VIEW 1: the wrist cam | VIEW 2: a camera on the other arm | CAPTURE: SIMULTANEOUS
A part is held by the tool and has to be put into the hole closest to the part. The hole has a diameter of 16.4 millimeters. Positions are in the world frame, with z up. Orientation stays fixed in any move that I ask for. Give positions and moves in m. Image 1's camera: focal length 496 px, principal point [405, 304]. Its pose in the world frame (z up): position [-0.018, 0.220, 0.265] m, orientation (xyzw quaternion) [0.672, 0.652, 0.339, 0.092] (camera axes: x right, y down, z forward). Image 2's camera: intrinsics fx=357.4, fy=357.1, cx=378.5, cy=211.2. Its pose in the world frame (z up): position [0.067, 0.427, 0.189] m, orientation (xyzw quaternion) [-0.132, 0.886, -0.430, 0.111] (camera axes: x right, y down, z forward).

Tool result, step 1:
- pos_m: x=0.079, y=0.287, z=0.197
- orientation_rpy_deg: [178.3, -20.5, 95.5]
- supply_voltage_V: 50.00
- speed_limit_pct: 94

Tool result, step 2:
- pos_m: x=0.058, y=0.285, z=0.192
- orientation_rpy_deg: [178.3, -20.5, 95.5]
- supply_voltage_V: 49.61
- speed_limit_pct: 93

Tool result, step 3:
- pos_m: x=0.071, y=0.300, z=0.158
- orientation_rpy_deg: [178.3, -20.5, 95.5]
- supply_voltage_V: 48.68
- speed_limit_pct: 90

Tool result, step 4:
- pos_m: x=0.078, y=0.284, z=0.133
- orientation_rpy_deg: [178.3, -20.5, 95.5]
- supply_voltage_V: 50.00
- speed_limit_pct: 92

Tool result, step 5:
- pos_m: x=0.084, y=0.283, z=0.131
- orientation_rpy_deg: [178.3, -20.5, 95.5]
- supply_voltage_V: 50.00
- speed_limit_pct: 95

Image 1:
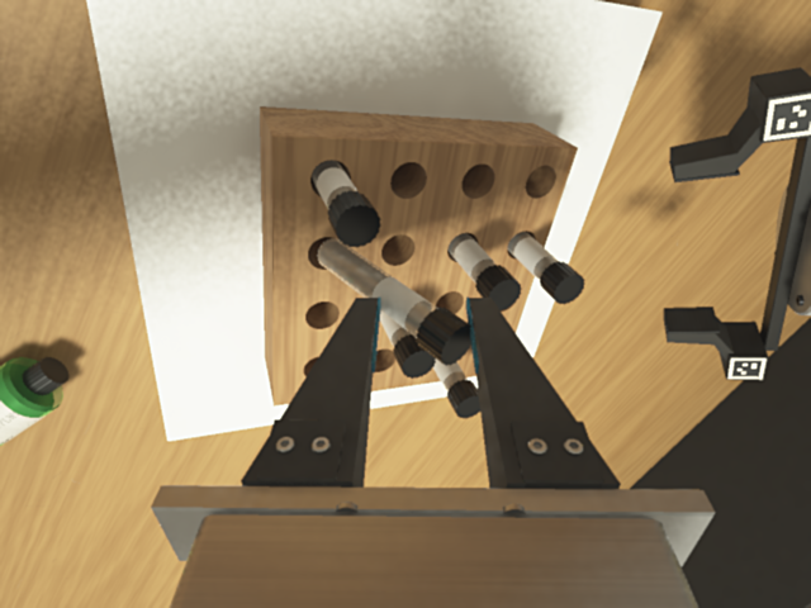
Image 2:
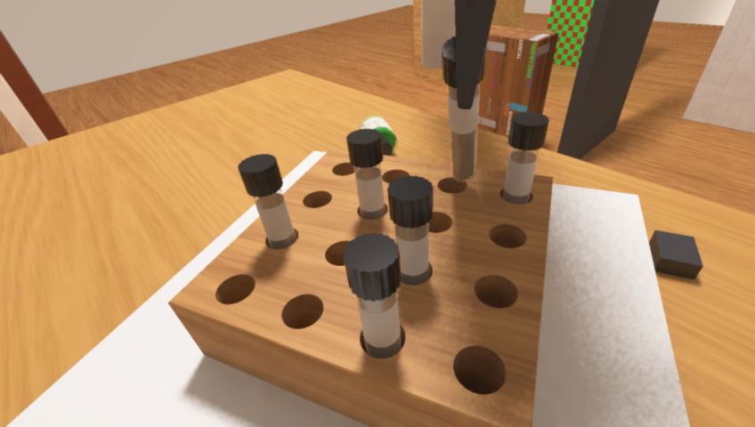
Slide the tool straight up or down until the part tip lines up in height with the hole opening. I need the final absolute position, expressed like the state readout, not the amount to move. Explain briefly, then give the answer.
Now at x=0.084, y=0.283, z=0.131
Move by x=0.000, y=0.000, z=-0.008
x: 0.084 + 0.000 = 0.084
y: 0.283 + 0.000 = 0.283
z: 0.131 - 0.008 = 0.123
=> x=0.084, y=0.283, z=0.123
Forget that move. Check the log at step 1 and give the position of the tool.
x=0.079, y=0.287, z=0.197
